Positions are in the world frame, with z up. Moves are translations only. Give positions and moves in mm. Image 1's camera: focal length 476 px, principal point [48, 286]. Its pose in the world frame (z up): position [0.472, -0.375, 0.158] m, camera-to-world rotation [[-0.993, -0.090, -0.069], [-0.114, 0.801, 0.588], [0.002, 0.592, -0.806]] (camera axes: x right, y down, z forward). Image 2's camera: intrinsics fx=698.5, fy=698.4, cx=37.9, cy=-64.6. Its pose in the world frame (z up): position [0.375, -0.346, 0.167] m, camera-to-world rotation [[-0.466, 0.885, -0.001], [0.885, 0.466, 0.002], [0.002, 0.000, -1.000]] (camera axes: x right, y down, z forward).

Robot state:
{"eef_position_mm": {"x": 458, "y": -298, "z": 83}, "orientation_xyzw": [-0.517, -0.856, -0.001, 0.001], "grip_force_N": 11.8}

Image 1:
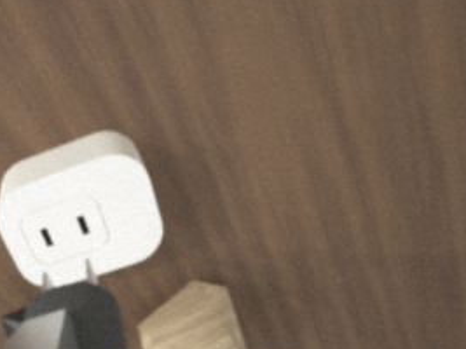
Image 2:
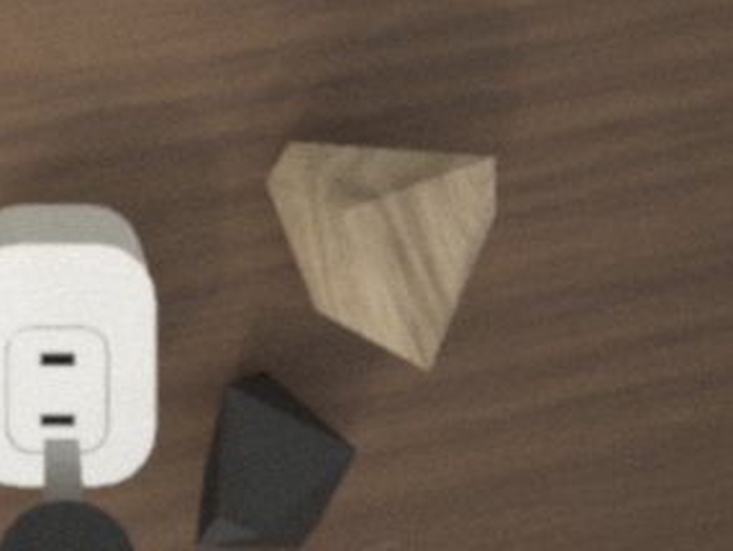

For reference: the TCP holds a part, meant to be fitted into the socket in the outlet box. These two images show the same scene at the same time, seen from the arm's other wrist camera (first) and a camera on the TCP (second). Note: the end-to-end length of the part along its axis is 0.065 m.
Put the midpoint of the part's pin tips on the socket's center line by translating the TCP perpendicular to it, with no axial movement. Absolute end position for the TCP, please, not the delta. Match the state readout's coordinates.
{"x": 458, "y": -298, "z": 83}
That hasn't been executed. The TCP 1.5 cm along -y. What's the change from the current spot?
{"x": 0, "y": -15, "z": 0}
